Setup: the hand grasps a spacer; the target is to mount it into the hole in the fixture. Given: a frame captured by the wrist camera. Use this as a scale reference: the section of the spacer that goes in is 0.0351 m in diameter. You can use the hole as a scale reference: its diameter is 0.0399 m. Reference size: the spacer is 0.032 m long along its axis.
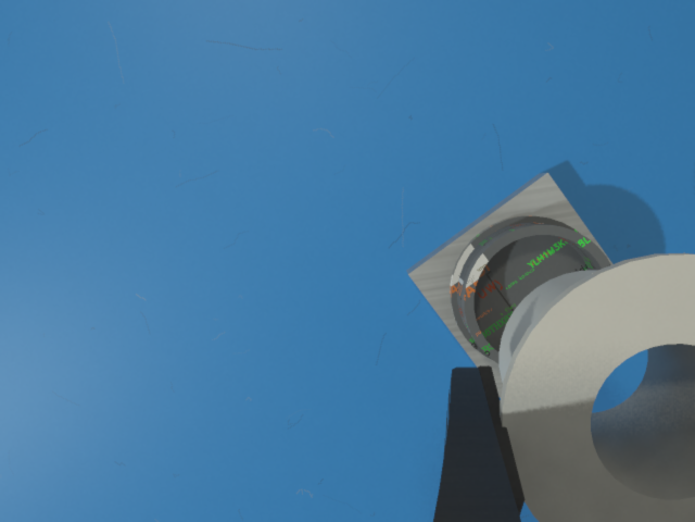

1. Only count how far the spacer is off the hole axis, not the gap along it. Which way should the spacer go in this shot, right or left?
It should go right.
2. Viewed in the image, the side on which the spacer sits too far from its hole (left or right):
Left
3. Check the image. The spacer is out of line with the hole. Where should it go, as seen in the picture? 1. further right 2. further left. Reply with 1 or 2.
1
